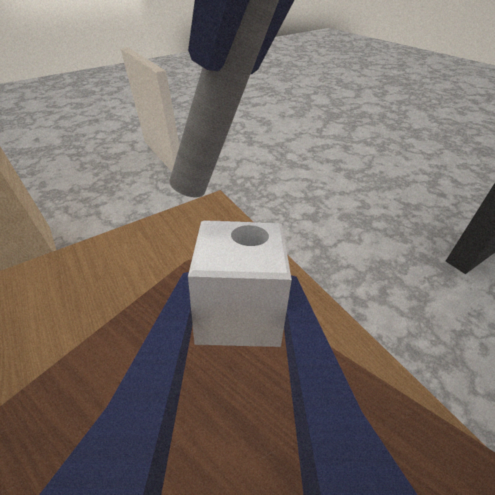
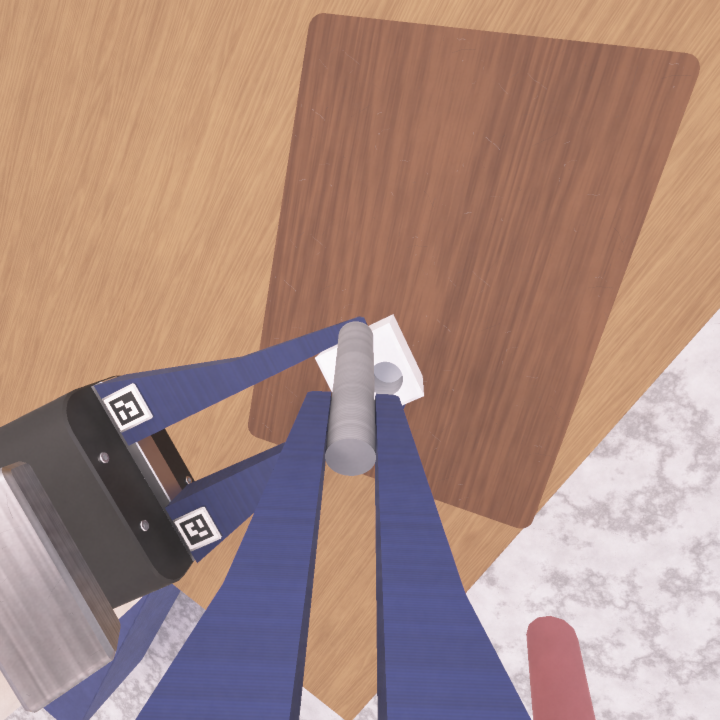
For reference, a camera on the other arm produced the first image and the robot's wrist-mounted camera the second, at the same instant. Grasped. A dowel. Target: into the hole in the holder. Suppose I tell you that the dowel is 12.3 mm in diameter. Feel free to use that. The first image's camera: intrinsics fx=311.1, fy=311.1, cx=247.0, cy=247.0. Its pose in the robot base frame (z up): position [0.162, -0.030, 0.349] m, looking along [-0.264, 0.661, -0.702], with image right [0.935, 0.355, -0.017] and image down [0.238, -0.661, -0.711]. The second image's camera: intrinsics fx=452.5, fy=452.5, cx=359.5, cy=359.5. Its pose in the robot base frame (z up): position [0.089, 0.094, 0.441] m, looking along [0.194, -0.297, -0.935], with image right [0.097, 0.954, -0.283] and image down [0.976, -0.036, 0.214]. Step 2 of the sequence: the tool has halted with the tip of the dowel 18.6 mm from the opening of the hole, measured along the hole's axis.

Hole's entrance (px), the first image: (249, 235)
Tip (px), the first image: (187, 186)
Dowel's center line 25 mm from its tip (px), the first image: (211, 114)
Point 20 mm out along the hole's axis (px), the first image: (252, 184)
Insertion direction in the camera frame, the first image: [-0.04, 0.81, 0.58]
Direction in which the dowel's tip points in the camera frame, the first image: [-0.39, 0.71, 0.59]
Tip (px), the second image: (356, 337)
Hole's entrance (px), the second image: (385, 378)
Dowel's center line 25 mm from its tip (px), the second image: (354, 377)
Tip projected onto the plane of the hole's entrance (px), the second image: (362, 329)
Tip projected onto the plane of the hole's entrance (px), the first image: (191, 232)
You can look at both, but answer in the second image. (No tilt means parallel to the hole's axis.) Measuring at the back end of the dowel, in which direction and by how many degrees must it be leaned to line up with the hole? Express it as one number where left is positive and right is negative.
+6°
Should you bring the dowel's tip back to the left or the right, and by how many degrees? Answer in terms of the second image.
The right, 6°
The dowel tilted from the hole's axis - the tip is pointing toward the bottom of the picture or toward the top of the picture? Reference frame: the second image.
Up
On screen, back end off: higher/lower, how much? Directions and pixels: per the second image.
Lower, 20°
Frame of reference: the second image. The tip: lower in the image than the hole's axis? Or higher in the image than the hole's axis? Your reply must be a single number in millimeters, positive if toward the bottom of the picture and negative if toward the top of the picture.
-20
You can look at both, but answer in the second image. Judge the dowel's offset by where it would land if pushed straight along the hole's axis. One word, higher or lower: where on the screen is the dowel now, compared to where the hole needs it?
higher
